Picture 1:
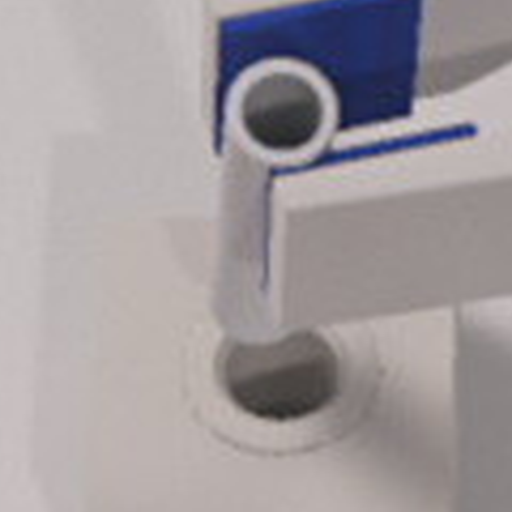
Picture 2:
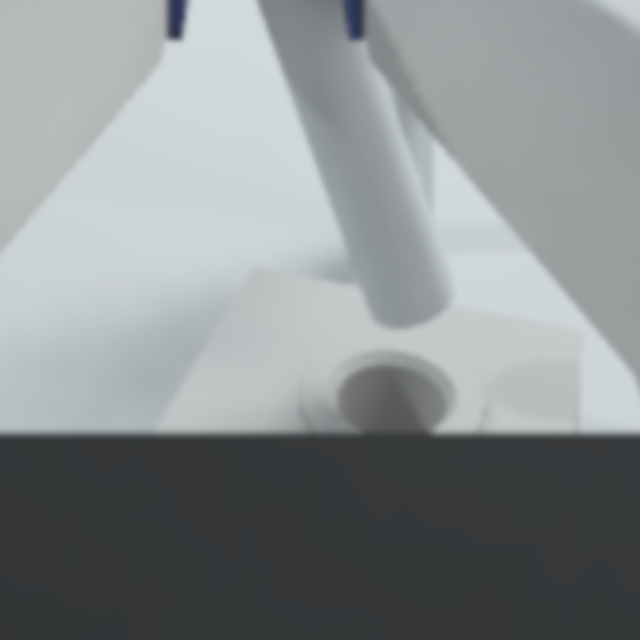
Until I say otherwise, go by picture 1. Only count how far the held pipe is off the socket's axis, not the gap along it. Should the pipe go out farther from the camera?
No

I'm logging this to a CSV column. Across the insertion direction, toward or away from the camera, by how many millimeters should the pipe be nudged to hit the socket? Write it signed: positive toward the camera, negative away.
2.5

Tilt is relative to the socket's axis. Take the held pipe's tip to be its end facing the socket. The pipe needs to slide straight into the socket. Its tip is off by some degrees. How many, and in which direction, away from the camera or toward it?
18.9 degrees, away from the camera.

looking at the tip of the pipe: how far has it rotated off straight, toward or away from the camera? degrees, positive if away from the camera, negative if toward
+18.9°

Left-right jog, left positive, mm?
-2.1 mm

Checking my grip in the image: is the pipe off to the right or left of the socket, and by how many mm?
Left, 2.1 mm

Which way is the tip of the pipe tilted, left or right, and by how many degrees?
Left, 3.7 degrees

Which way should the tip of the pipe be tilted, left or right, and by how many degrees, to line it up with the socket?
Right, 3.7 degrees

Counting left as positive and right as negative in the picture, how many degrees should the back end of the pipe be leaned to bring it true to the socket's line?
3.7°
